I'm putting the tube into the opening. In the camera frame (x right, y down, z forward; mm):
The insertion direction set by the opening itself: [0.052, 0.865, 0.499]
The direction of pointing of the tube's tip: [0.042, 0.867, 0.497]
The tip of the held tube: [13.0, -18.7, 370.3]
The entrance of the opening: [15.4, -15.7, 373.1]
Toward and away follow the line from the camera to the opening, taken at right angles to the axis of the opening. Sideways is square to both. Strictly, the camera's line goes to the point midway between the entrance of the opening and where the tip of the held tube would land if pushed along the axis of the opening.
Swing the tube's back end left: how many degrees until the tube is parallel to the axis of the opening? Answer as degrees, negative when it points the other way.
0.6
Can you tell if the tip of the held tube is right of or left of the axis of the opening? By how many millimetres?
Left, 2.3 mm
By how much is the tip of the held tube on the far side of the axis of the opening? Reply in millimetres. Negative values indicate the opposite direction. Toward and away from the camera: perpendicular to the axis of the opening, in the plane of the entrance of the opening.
-0.9
